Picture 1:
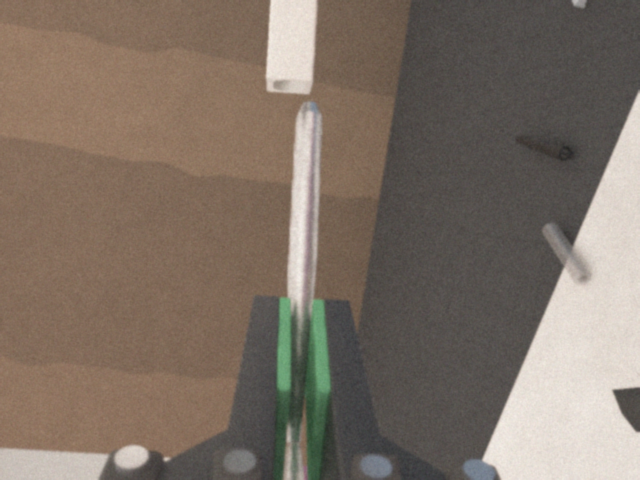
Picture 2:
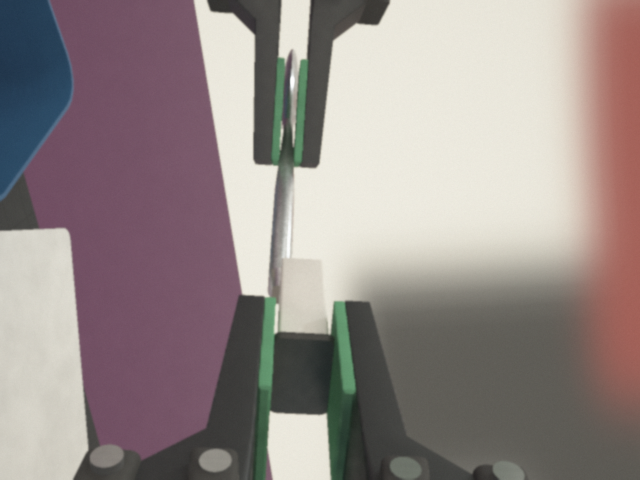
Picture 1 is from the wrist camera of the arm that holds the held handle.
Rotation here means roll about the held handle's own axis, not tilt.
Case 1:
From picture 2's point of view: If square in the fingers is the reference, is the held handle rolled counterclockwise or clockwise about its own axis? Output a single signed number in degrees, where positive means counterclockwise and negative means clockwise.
0

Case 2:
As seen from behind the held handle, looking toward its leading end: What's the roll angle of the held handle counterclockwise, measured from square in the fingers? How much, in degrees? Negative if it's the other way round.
0
